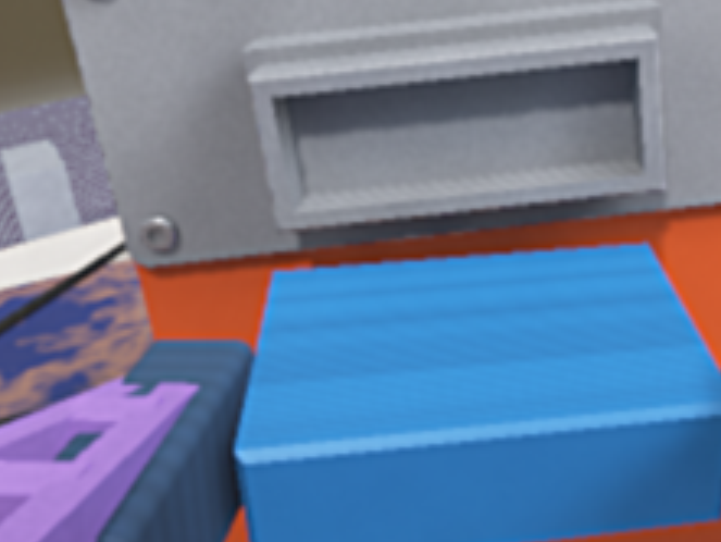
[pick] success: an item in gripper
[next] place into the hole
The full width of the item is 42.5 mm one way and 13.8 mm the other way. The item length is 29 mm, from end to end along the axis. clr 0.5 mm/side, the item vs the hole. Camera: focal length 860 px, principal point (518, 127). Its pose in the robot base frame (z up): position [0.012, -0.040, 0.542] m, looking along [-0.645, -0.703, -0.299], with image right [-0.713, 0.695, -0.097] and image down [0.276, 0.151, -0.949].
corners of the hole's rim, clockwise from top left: (271, 97), (638, 57), (645, 174), (293, 213)
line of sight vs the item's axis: 34 deg
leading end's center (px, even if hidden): (466, 305)

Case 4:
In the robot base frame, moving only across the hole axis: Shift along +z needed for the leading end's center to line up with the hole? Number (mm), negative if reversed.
17.9

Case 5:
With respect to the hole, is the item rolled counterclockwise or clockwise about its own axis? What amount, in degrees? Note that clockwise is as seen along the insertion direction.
clockwise, 5 deg
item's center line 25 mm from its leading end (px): (492, 460)
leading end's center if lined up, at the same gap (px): (462, 160)
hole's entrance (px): (462, 136)
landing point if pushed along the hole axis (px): (467, 271)

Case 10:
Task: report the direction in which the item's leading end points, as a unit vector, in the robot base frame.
[-0.59, -0.80, 0.09]

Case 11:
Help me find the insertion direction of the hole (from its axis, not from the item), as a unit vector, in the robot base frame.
[-0.66, -0.75, 0.00]
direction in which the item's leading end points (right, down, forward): [-0.15, -0.37, 0.92]

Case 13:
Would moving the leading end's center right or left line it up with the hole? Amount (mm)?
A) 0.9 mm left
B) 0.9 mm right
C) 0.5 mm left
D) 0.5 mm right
A

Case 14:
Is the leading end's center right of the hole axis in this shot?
yes

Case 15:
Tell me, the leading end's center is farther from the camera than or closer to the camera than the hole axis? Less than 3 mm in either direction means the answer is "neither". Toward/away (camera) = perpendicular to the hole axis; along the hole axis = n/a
farther

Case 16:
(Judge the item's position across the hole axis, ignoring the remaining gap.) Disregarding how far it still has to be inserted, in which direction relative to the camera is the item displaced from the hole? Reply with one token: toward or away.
away

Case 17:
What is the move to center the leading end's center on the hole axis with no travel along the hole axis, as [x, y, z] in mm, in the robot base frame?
[-1.1, 1.0, 17.9]

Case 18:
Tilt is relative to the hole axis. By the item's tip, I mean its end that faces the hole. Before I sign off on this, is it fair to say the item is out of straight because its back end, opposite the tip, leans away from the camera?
Yes

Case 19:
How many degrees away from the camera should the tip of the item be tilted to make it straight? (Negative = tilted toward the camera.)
5°
